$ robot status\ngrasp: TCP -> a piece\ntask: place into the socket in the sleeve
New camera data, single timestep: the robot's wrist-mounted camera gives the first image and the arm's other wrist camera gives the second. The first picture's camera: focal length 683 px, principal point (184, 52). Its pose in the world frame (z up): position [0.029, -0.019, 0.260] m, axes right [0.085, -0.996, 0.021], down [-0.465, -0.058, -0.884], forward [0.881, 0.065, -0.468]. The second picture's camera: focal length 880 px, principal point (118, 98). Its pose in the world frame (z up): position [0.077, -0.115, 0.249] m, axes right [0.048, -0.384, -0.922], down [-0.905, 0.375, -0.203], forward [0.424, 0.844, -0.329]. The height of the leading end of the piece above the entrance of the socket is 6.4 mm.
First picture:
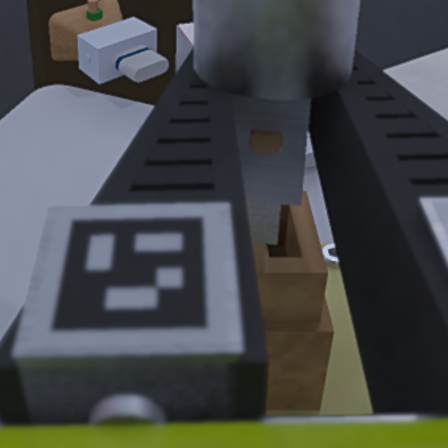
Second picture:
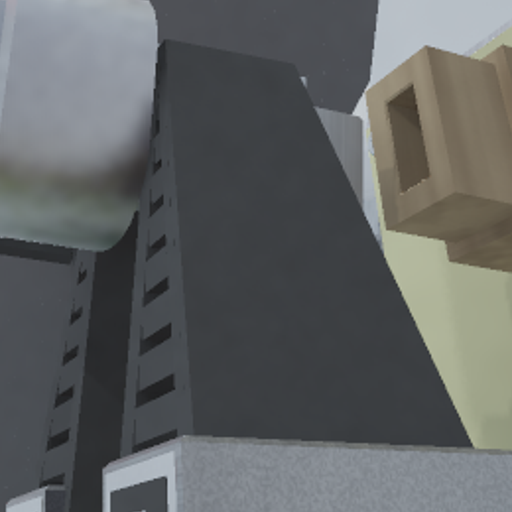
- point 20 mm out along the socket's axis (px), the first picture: (290, 136)
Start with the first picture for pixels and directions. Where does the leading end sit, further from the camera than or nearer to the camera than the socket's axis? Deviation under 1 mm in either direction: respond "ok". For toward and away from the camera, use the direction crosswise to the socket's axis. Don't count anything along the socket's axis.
nearer
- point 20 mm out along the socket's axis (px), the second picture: (274, 107)
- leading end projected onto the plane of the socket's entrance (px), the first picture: (261, 245)
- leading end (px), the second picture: (352, 170)
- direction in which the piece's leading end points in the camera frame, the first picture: [0.01, 0.89, 0.46]
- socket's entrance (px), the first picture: (280, 228)
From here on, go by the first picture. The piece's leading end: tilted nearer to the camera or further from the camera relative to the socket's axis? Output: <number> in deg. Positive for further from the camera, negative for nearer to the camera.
0.0
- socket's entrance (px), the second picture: (405, 137)
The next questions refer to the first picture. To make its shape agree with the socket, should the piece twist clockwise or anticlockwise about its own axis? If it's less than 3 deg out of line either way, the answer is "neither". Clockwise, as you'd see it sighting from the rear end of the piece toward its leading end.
anticlockwise
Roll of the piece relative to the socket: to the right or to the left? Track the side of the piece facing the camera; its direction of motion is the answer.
left
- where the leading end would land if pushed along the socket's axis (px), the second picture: (392, 178)
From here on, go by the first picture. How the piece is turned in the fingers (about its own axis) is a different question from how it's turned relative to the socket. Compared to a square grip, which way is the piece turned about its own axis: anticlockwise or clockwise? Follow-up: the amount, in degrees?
clockwise, 10.8 deg
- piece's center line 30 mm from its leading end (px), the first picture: (273, 62)
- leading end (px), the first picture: (264, 217)
